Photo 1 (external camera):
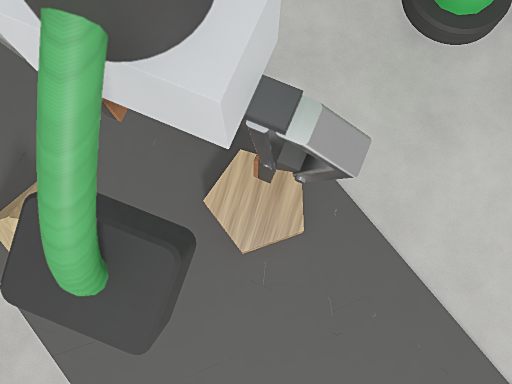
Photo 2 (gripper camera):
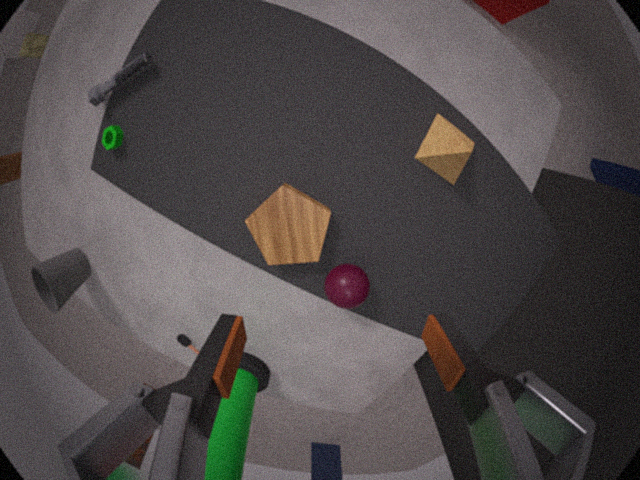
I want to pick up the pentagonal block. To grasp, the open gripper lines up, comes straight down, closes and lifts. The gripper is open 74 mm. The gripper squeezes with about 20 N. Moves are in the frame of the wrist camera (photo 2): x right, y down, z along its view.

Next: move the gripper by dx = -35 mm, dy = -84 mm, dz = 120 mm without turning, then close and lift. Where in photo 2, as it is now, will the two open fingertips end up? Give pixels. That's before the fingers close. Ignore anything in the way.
[248, 186] and [329, 186]

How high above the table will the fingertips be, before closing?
14 mm

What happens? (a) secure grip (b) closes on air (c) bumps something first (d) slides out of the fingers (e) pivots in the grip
d

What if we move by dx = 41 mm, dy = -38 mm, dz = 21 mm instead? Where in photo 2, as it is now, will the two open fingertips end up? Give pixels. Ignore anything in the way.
[345, 232] and [476, 236]

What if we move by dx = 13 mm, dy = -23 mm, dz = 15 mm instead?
[280, 267] and [438, 268]
